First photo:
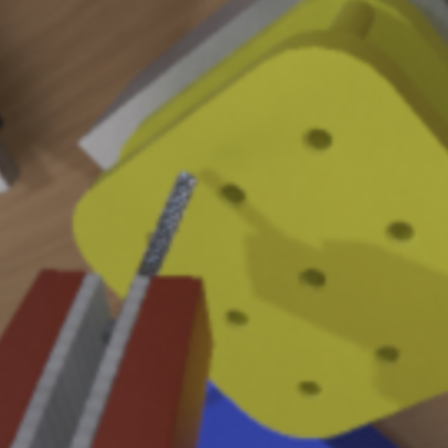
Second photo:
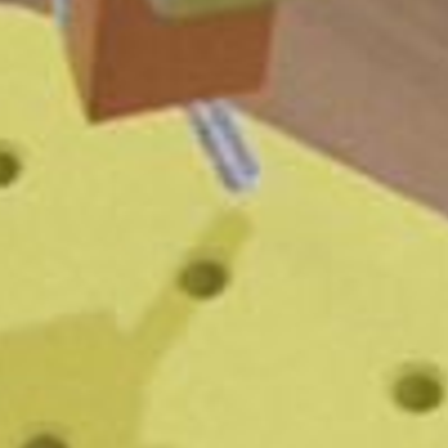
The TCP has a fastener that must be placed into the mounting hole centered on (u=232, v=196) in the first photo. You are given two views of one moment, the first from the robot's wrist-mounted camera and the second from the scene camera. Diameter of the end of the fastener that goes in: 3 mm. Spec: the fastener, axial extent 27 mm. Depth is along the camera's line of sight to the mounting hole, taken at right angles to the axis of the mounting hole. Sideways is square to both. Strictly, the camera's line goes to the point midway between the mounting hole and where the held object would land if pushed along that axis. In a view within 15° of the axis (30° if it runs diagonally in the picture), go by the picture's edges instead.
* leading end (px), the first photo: (187, 177)
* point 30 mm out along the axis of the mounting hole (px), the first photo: (152, 341)
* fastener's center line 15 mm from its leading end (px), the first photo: (150, 267)
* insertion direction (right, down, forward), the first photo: [0.17, -0.52, 0.84]
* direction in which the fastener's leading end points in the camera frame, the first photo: [0.20, -0.76, 0.62]
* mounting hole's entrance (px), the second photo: (202, 273)
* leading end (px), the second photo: (240, 176)
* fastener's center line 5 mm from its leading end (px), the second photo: (216, 132)
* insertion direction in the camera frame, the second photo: [-0.02, 0.70, 0.72]
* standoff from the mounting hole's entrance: 2.4 mm
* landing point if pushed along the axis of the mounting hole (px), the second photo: (241, 200)
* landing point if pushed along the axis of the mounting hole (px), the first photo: (194, 167)
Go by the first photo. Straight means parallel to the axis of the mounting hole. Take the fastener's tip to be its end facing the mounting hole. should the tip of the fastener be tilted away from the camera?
yes
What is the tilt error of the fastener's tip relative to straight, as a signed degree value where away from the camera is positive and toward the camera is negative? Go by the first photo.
-17°
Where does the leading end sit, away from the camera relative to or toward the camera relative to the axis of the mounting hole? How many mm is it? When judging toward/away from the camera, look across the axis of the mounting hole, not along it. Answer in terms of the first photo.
toward, 0.8 mm
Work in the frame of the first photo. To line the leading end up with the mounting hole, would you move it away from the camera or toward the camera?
away
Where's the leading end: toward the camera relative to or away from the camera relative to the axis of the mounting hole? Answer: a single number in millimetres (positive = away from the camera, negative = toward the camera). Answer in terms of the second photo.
6.3
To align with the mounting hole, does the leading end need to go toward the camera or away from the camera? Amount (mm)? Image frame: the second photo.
toward, 6.3 mm
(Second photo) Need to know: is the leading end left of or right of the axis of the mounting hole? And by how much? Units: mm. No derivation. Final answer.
right, 2.6 mm
